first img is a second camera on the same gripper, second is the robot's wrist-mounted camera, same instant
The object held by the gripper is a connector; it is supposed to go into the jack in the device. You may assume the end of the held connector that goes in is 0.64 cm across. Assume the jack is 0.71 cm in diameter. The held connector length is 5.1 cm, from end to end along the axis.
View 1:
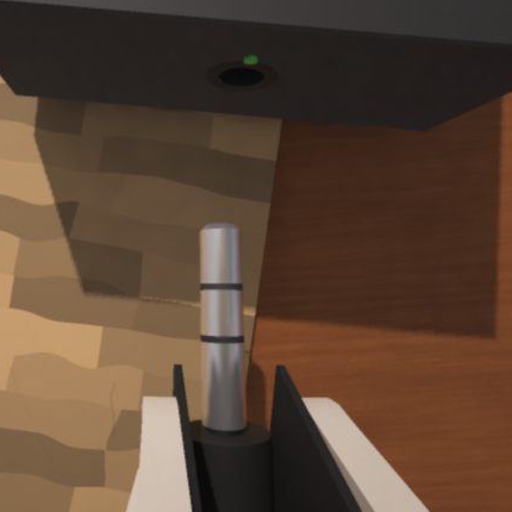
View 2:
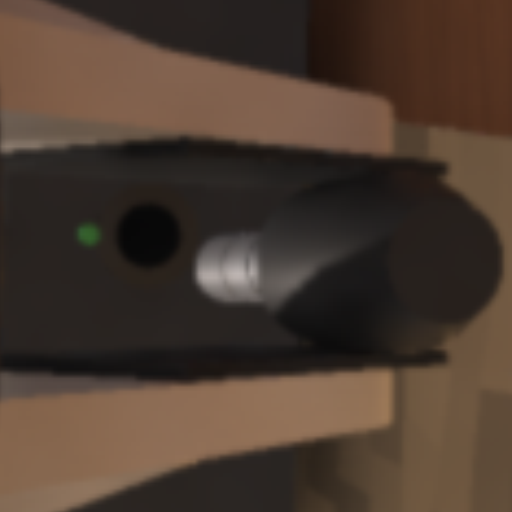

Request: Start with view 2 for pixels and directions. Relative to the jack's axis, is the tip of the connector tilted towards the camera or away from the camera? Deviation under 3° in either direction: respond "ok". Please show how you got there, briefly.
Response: If it were straight, the connector would be seen about 22° from end-on
It's seen about 16° from end-on
Its back end leans 22 - 16 = 6° towards the camera, so its tip points away from the camera
Answer: Away
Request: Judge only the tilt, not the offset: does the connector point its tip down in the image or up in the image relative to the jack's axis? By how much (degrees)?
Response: 4° down
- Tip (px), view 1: x=219, y=225
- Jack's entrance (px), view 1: x=241, y=77
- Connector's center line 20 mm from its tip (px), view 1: x=222, y=358
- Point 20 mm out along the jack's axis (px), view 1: x=232, y=199
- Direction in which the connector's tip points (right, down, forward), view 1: [0.01, -0.99, 0.17]
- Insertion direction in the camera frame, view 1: [0.09, -0.99, 0.08]
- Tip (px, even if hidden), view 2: x=227, y=268
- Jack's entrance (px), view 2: x=148, y=235
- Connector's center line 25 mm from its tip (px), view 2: x=314, y=265
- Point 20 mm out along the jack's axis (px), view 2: x=217, y=247
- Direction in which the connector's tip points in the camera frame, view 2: [-0.51, 0.00, 0.86]
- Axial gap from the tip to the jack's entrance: 24.3 mm
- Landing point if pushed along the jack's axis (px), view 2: x=142, y=251
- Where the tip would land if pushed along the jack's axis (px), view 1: x=231, y=74
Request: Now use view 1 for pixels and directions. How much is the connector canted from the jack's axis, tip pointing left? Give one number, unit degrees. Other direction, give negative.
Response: 6
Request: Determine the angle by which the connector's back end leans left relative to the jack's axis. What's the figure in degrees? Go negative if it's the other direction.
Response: -6
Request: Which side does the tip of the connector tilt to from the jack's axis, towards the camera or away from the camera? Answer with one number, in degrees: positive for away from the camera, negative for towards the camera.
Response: 4
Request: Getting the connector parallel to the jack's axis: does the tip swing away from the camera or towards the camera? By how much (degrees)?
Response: 4° towards
